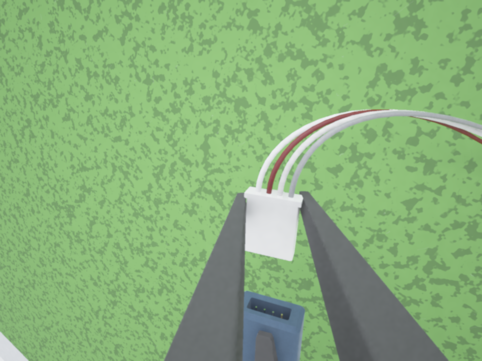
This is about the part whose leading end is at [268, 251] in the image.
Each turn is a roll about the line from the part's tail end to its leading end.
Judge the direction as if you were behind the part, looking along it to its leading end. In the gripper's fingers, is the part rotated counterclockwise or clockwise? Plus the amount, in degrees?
Clockwise, 16°

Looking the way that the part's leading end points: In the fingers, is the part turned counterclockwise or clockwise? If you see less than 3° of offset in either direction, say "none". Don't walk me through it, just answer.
Clockwise

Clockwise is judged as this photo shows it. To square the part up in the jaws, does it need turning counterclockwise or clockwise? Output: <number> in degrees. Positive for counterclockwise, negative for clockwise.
16

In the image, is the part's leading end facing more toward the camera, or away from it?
Away
